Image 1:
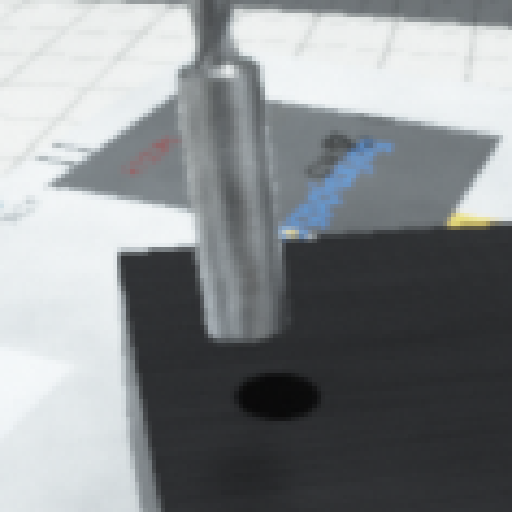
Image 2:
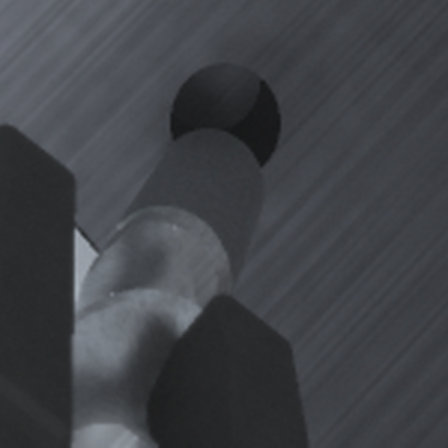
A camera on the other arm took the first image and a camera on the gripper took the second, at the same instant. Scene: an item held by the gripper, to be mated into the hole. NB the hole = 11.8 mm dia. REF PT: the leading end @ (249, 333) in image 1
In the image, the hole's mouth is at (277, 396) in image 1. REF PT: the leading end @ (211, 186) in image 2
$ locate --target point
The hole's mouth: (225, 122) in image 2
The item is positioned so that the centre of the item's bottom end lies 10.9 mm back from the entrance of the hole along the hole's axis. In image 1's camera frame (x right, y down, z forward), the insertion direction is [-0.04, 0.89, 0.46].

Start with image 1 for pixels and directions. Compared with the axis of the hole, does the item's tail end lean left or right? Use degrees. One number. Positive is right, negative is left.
-7
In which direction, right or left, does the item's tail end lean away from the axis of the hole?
Left
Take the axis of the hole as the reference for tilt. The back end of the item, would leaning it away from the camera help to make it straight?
No
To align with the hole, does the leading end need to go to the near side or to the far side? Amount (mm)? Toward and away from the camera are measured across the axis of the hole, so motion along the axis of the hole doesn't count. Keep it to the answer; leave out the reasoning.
Far side, 1.4 mm
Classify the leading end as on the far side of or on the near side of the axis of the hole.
Near side
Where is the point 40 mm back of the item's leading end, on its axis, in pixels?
(213, 30)
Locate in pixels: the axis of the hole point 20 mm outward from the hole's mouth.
(278, 267)
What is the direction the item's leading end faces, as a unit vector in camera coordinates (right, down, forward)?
[0.09, 0.94, 0.32]
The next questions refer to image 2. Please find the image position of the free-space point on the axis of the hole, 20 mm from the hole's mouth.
(243, 178)
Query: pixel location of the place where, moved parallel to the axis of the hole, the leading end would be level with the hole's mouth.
(203, 155)
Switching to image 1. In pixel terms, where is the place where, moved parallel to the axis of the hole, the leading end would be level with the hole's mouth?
(250, 401)
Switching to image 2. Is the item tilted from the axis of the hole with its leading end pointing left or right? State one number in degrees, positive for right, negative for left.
11
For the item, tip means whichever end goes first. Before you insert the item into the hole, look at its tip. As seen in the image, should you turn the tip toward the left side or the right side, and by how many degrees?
The left side, 11 degrees
